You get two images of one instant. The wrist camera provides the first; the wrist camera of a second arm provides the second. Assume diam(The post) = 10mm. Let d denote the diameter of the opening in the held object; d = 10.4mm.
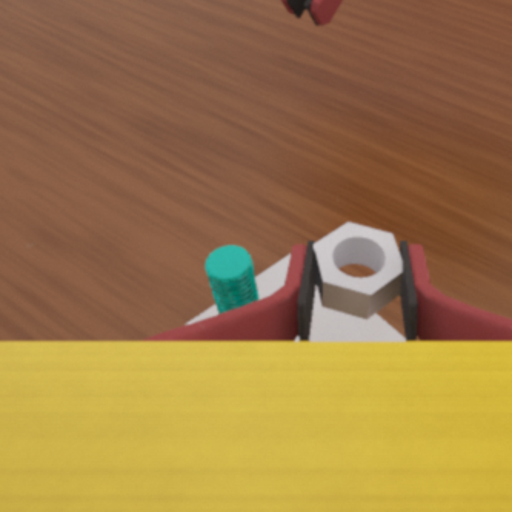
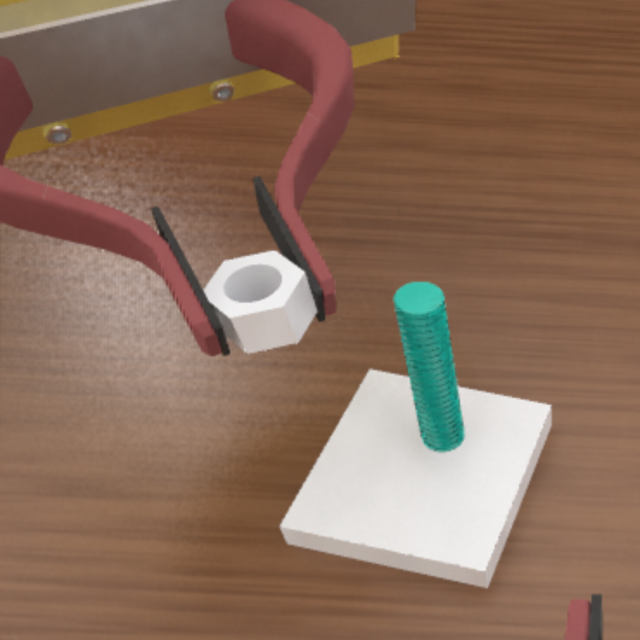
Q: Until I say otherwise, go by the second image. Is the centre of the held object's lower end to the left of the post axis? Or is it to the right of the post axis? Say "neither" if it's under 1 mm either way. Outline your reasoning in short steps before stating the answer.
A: Bottom at [269, 320], post at [418, 296]
Gap along the axis ≈ 0.8 mm
Pushed straight on, it lands at [271, 324]
Its miss has a component of 150.1 px to the left
Scale that way ≈ 5.38 px/mm
Offset = 150.1 / 5.38 = 27.9 mm
=> left
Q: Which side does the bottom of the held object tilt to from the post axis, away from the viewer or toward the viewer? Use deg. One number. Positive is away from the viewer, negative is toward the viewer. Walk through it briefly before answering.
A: If it were straight, the held object would be seen about 53° from end-on
It's seen about 53° from end-on
Its top leans 53 - 53 = 0°
=> 0
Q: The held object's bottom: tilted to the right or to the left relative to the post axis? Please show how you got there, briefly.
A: Bottom at [269, 320]
10 mm back along its center line: [249, 276]
If it were straight, that would be at [253, 275]
The difference has a component of 4.3 px to the left
At about 5.89 px/mm, that's 4.3 / 5.89 = 0.7 mm
Its top leans asin(0.7 / 10) = 4° that way, so its bottom points to the right
=> right
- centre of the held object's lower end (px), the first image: [356, 283]
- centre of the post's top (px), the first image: [228, 261]
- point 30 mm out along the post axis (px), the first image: [201, 150]
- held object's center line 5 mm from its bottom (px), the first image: [357, 268]
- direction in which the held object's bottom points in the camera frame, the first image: [-0.07, 0.65, 0.76]
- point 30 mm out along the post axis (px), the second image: [391, 146]
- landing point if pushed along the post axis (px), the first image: [356, 286]
